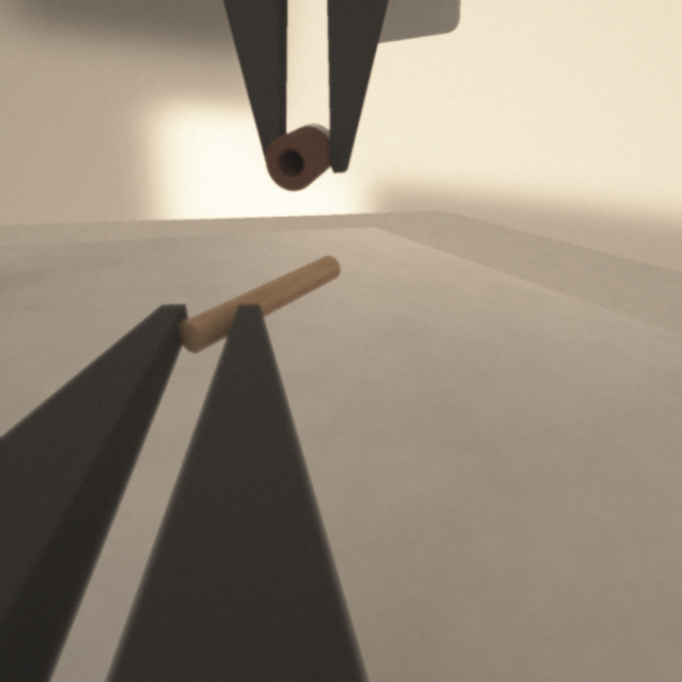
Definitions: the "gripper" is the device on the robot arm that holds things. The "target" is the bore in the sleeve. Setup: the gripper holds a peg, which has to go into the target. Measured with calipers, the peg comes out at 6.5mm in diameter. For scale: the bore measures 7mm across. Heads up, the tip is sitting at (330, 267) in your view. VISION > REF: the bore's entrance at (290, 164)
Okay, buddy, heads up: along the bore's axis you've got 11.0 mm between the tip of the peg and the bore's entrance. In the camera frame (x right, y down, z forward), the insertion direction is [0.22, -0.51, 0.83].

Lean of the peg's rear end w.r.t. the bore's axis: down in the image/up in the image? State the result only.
up

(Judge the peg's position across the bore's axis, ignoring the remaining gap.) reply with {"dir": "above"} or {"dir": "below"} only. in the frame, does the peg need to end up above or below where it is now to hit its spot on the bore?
{"dir": "above"}

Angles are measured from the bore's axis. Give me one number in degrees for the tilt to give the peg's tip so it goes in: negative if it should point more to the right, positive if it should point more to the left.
+20°

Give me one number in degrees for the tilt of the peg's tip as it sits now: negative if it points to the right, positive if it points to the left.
-20°

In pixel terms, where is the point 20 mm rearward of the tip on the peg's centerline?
(282, 291)

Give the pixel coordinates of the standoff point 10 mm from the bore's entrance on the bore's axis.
(278, 172)

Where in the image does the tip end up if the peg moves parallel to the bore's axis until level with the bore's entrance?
(339, 253)
